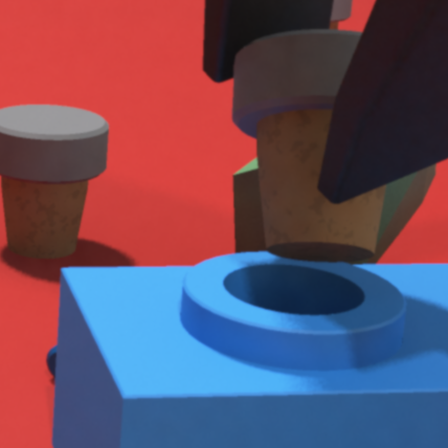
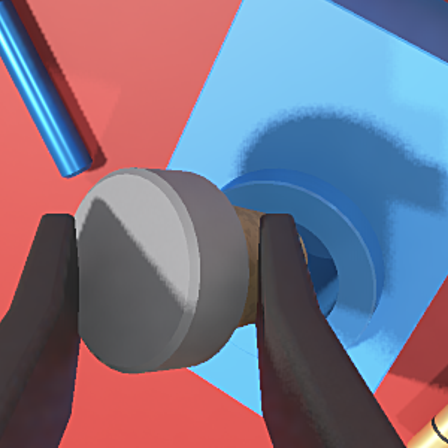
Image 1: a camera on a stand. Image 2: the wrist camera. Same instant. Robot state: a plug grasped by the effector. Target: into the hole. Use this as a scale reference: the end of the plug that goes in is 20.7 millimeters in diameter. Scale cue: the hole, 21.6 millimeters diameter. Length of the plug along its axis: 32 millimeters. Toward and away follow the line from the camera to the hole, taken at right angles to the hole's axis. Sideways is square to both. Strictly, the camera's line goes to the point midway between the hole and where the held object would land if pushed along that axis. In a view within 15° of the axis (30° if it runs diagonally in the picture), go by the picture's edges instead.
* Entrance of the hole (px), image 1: (293, 288)
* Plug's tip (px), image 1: (319, 252)
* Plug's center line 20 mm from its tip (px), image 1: (324, 128)
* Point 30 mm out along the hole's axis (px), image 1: (312, 100)
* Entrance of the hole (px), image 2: (276, 275)
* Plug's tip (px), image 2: (268, 265)
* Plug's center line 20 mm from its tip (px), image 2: (181, 267)
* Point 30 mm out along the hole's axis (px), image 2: (211, 365)
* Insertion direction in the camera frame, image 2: [0.38, -0.26, 0.89]
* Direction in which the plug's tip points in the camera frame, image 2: [0.70, 0.11, 0.70]
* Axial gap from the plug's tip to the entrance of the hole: 5.4 mm
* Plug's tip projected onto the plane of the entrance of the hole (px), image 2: (278, 251)
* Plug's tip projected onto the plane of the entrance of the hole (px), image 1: (316, 284)

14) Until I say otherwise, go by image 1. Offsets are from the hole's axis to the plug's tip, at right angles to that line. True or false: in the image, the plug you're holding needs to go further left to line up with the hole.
True

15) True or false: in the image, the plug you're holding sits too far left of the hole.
False

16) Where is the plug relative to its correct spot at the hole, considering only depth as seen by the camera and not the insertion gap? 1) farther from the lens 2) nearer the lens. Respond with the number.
1

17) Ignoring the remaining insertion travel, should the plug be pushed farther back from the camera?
No.

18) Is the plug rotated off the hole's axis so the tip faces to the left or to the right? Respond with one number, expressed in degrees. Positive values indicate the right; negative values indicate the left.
4

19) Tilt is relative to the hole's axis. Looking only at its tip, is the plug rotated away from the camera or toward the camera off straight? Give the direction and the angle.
Toward the camera, 30°

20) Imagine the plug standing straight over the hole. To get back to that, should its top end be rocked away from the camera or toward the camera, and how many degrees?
Toward the camera, 30 degrees.

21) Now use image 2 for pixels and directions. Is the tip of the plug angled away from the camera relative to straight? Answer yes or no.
yes
